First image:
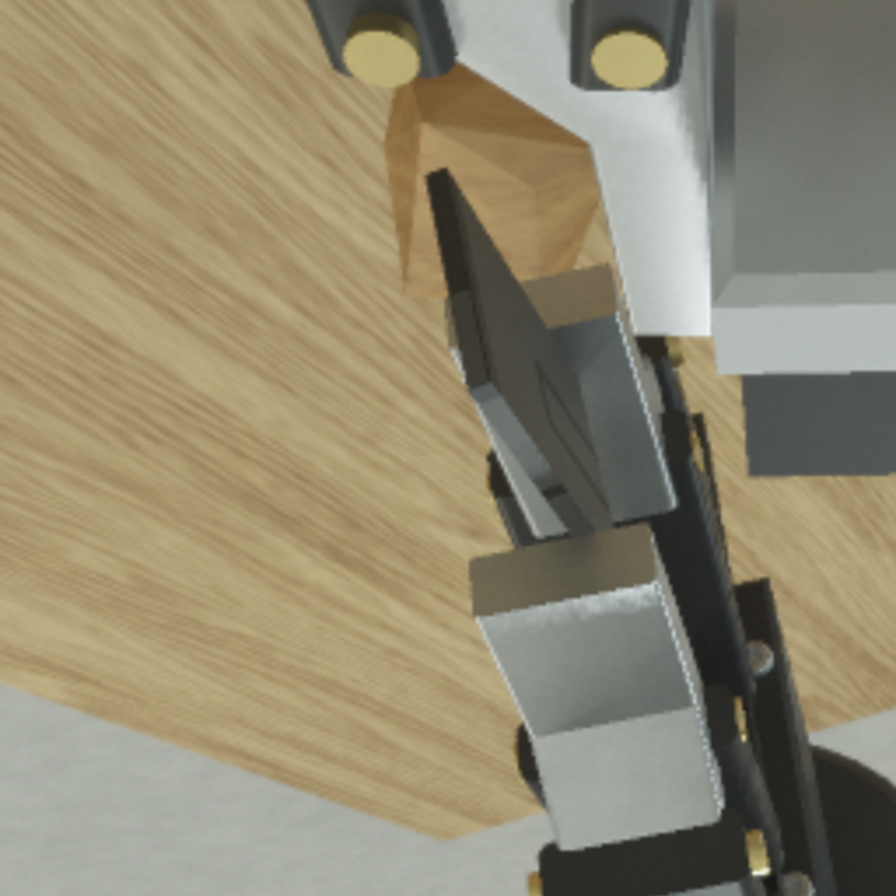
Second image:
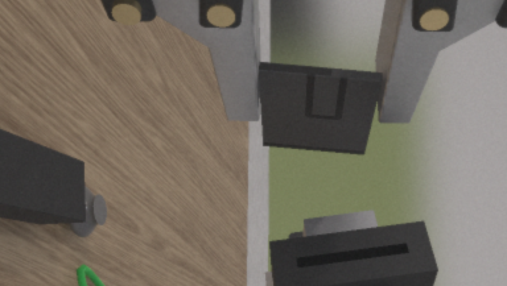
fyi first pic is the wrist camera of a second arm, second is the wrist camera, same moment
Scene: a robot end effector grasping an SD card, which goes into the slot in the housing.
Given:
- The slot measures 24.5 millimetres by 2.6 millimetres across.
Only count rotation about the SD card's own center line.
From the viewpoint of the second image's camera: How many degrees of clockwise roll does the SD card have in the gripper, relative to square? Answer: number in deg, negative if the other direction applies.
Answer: 4.8

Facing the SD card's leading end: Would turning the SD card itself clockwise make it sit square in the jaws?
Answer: Yes

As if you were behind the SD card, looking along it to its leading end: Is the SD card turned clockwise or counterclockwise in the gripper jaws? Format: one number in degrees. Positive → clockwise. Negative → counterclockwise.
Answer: 4.8

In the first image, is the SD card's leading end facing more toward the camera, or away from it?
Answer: Toward
